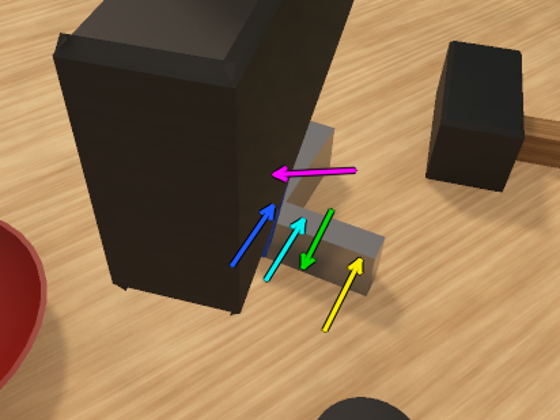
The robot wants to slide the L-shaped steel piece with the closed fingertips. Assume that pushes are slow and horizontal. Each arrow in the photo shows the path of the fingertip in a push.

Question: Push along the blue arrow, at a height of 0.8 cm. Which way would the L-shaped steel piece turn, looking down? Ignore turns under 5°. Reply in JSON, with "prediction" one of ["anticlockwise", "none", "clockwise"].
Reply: {"prediction": "clockwise"}
